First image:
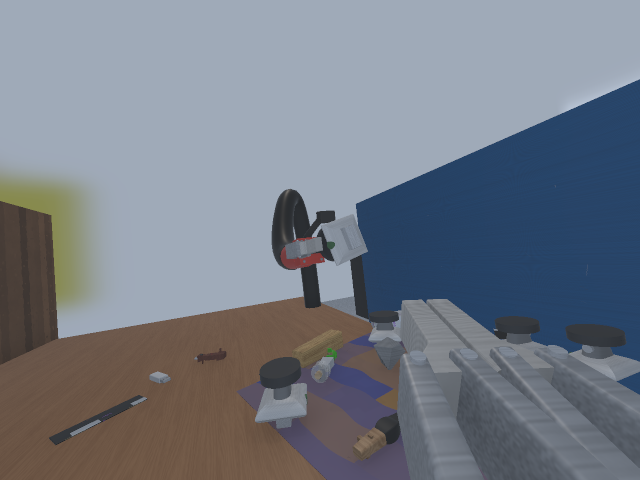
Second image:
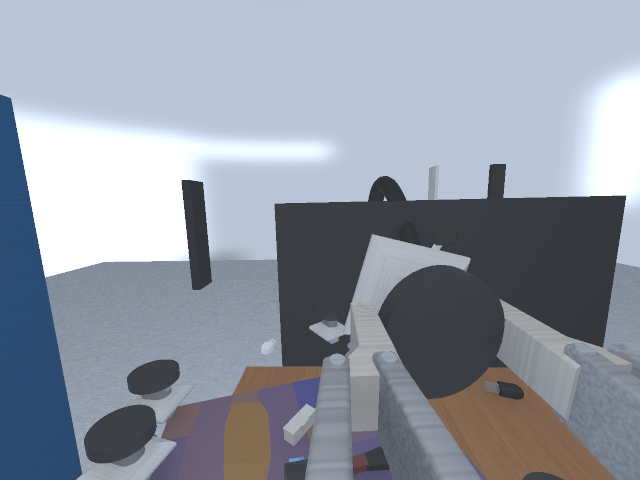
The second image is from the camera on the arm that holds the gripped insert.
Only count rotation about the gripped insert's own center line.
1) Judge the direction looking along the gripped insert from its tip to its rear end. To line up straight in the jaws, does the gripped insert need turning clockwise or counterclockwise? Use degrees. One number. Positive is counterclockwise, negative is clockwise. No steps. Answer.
-15

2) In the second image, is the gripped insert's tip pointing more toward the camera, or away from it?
Away

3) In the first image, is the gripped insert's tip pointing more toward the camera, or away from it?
Toward
